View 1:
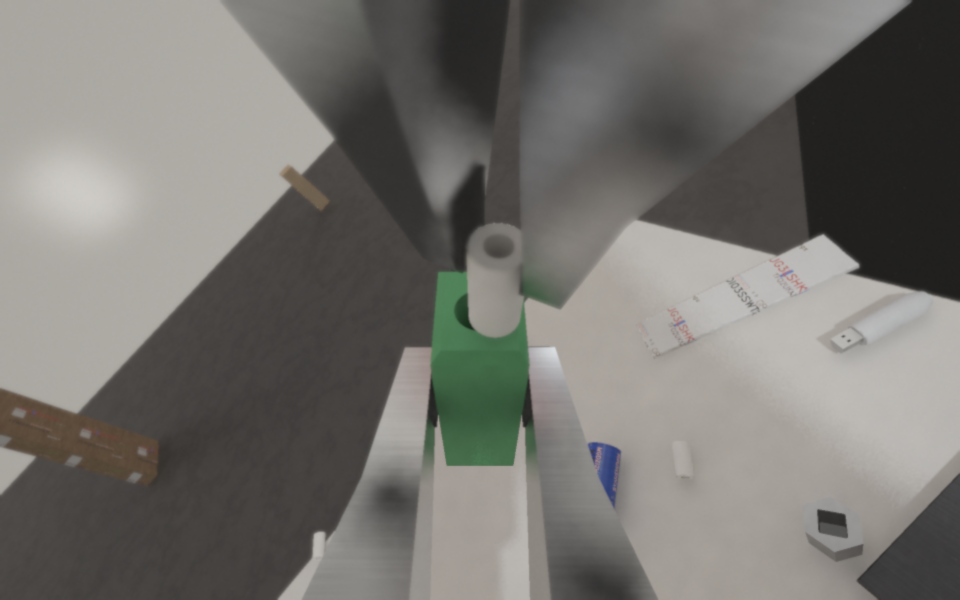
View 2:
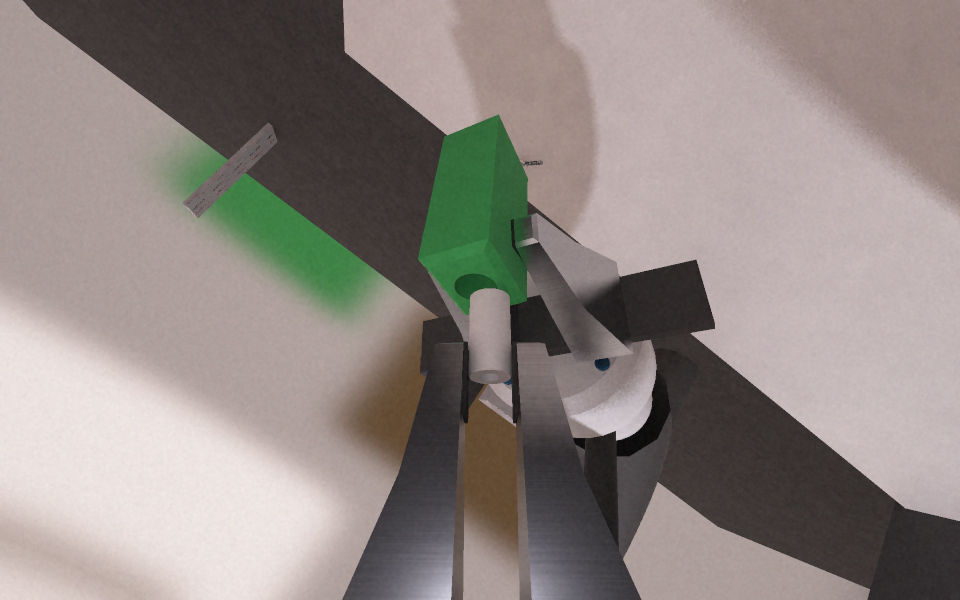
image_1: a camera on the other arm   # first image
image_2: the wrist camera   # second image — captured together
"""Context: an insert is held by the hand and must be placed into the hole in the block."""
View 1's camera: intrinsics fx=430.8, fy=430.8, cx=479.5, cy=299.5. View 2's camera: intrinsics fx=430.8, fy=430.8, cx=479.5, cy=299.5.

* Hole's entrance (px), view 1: (480, 309)
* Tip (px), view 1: (494, 314)
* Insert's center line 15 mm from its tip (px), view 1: (497, 265)
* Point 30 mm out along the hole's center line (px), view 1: (480, 172)
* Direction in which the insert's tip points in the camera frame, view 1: [0.00, 0.54, 0.84]
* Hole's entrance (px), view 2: (475, 287)
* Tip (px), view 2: (489, 298)
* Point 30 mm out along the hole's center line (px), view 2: (463, 406)
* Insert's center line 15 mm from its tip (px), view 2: (490, 357)
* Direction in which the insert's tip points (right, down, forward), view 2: [0.01, -0.86, 0.50]
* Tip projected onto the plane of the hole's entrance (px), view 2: (490, 292)
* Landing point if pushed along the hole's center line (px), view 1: (494, 321)
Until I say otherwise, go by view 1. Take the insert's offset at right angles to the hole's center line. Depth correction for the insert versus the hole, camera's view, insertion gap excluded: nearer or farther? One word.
farther
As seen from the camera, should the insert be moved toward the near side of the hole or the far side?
far
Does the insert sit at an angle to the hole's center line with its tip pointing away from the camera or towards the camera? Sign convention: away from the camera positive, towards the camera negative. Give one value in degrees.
8.1
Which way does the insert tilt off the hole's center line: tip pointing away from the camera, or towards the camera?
Away
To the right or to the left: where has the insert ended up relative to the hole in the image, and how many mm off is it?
To the right, 2.6 mm
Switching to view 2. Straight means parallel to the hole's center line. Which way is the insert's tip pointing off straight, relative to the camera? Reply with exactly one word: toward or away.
toward
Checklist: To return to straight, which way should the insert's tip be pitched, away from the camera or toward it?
The tip should be pitched 7.1° away from the camera.
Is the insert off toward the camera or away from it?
away
